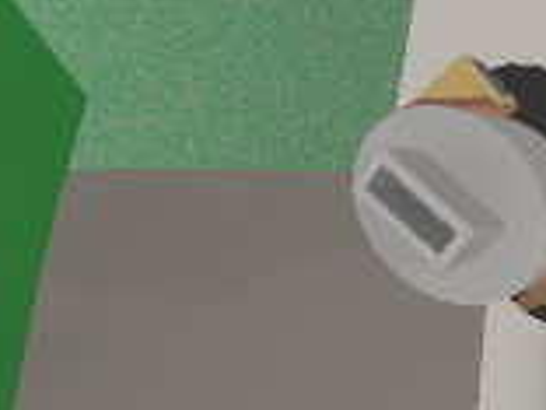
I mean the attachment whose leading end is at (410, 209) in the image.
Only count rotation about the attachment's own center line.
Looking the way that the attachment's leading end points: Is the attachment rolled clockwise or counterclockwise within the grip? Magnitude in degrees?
Clockwise, 8 deg

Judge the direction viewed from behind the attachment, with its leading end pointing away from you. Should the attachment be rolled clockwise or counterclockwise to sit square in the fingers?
Counterclockwise

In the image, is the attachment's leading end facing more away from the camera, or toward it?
Toward
